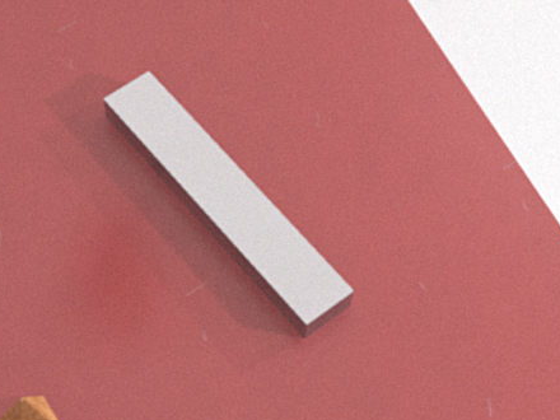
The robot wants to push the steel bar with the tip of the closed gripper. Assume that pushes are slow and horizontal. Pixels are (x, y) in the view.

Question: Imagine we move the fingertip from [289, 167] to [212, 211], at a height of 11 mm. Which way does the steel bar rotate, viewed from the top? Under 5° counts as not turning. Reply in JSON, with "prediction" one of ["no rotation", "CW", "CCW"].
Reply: {"prediction": "CW"}
